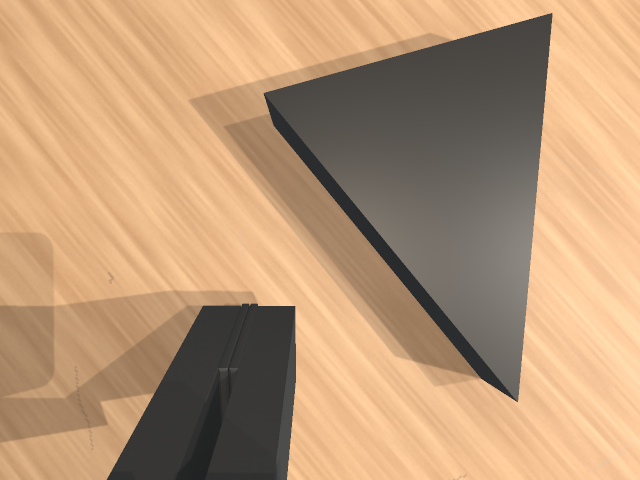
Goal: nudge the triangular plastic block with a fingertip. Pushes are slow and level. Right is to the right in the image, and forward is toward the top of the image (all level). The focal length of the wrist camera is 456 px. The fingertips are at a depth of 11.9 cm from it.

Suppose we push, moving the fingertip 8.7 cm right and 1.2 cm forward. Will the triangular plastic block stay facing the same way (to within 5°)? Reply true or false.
false
